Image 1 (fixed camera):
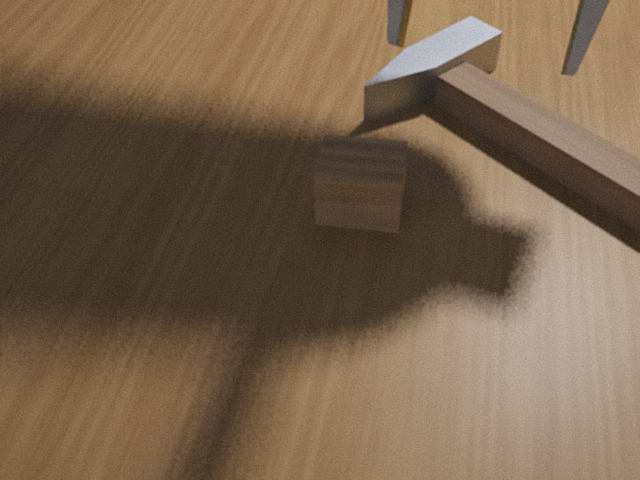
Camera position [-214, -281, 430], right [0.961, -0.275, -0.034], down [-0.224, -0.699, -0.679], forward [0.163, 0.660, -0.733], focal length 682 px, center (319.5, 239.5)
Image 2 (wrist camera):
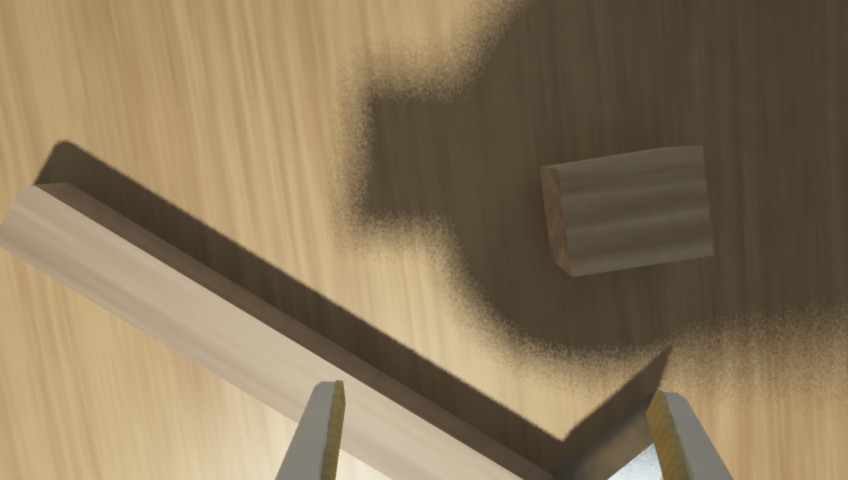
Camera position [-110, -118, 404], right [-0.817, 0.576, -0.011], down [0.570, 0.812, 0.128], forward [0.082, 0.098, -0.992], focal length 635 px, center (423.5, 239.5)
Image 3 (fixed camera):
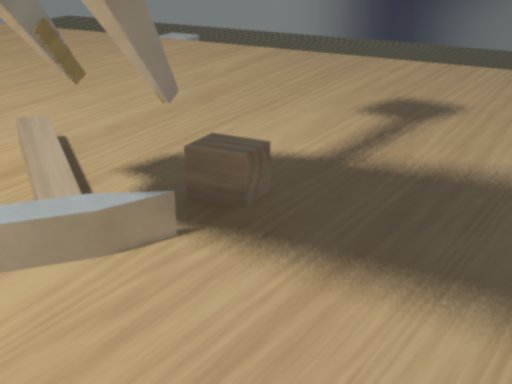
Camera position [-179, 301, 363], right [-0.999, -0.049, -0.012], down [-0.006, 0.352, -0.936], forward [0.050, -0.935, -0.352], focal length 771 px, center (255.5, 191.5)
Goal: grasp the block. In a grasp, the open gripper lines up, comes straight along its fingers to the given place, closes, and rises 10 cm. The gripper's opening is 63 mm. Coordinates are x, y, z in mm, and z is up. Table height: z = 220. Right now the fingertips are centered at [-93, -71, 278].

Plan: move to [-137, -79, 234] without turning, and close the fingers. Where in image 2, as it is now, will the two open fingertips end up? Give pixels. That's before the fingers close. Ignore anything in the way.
[478, 218] and [712, 226]

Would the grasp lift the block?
Yes

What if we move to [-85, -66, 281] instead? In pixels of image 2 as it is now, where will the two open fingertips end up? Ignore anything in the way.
[323, 435] and [632, 445]
